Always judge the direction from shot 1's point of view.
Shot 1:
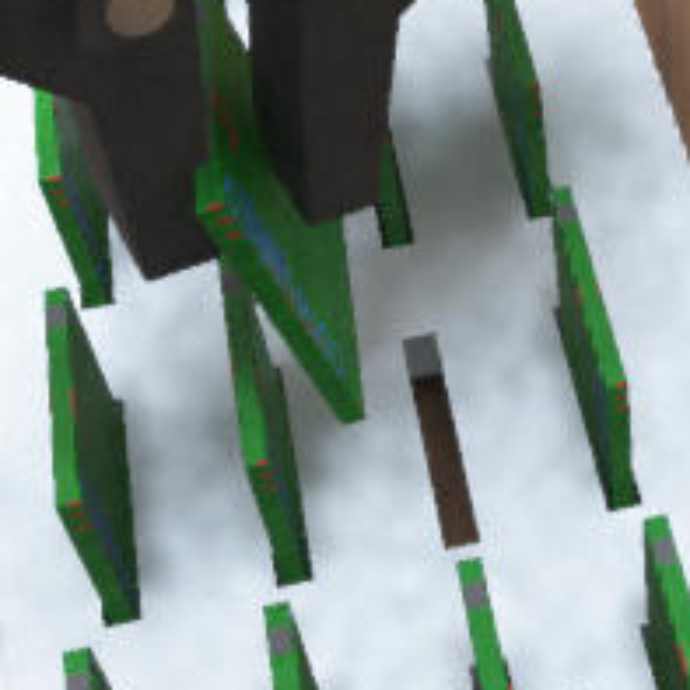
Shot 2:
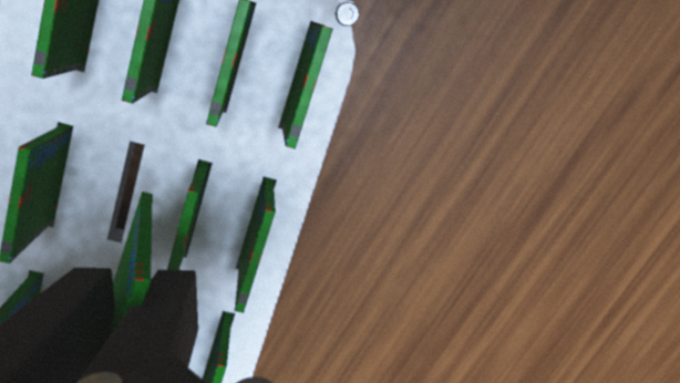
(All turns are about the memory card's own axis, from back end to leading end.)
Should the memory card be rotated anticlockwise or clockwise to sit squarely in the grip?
Anticlockwise
